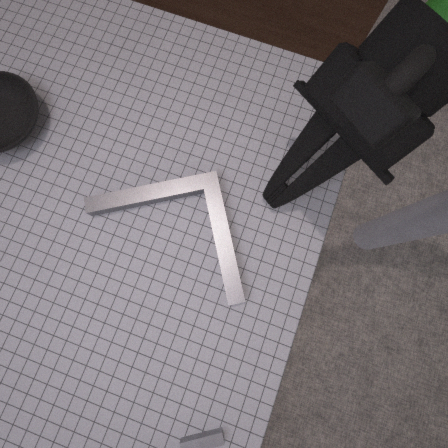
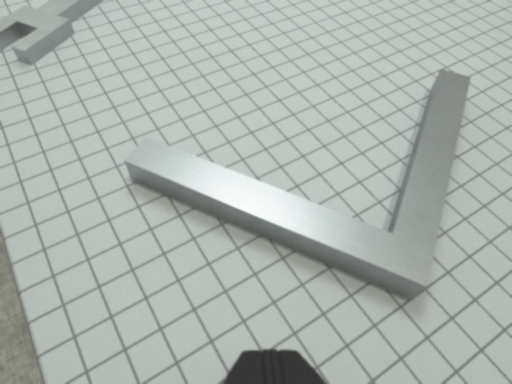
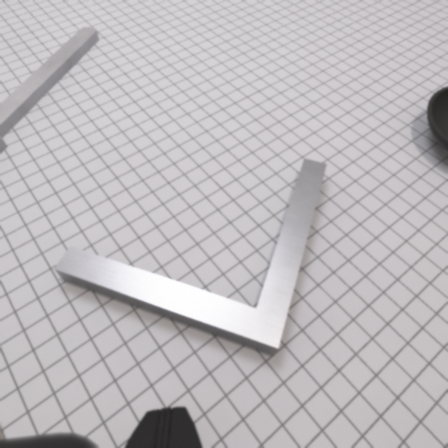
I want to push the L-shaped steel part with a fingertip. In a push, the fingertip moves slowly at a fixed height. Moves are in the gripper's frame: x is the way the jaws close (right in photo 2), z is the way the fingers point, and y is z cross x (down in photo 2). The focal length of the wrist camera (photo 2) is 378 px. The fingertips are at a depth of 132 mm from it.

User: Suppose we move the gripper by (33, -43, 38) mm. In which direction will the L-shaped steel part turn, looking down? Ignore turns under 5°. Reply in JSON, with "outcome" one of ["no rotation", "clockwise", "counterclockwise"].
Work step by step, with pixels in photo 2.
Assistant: The push goes from (269, 355) to (338, 215).
In photo 2, it goes mostly up.
The center of mass is at (351, 181).
The push's line passes through the center of mass.
Pushing up, through the center of mass, slides it with almost no turn.
Answer: {"outcome": "no rotation"}
